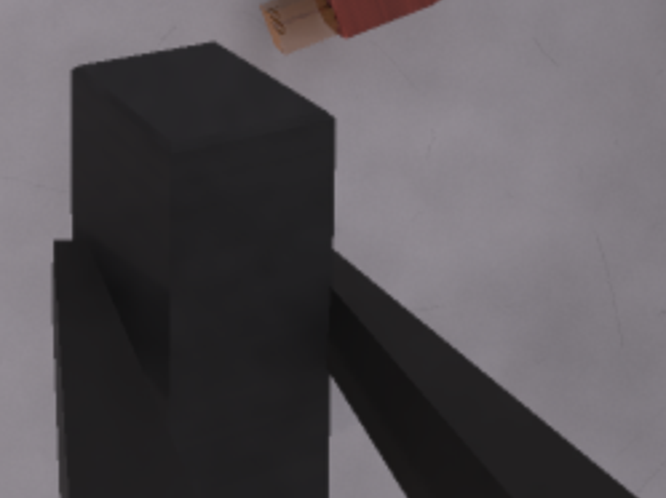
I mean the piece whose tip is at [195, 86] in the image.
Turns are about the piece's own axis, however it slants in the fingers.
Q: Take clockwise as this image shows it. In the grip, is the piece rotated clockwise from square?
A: no

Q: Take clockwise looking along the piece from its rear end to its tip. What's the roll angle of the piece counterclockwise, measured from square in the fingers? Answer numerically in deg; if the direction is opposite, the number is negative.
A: -18

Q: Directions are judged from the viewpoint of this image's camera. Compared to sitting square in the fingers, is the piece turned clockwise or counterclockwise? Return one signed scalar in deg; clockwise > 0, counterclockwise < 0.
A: -18
